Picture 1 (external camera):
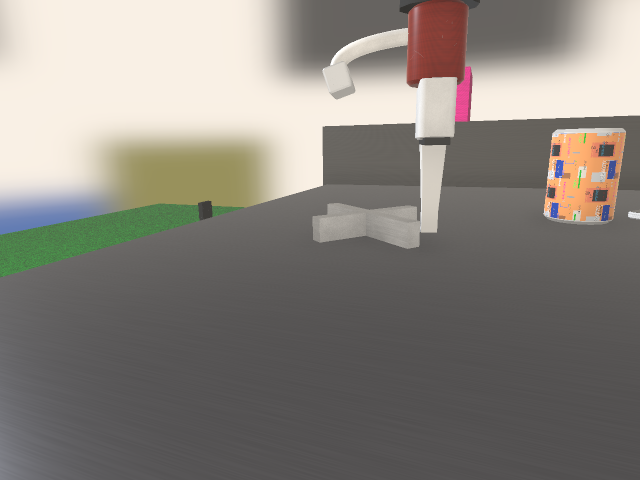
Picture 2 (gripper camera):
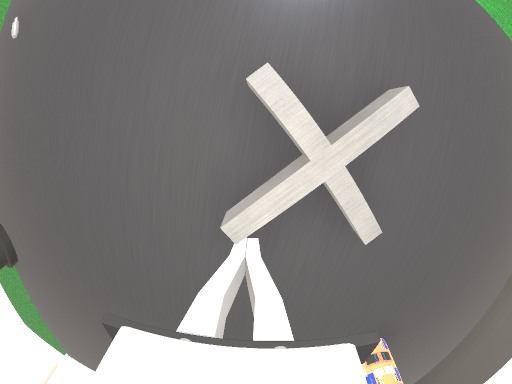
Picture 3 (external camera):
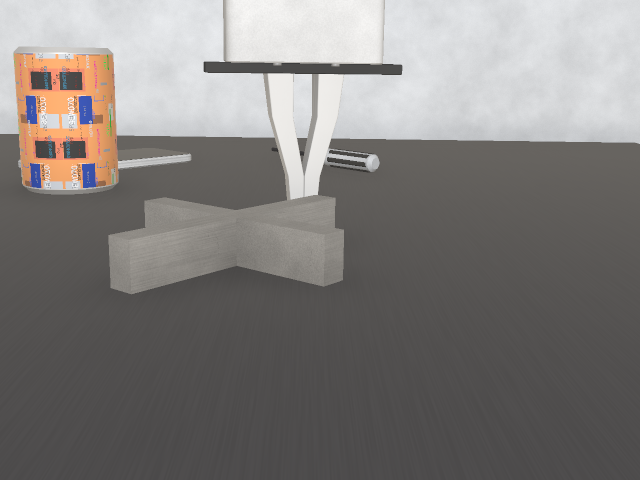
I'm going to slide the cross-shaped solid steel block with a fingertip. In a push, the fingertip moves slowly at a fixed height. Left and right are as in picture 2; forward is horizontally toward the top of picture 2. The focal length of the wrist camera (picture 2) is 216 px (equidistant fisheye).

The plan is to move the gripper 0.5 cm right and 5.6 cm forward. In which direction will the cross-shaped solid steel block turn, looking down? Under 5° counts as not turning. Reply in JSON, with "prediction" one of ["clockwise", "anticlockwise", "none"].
{"prediction": "clockwise"}
